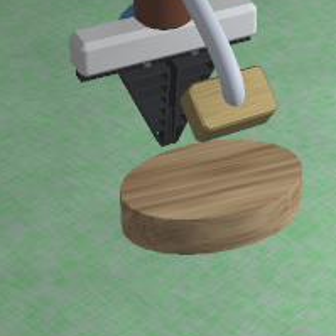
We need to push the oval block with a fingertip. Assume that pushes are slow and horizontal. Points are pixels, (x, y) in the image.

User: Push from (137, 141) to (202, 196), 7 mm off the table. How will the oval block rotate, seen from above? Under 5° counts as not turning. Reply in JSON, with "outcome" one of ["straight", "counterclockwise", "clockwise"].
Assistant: {"outcome": "straight"}
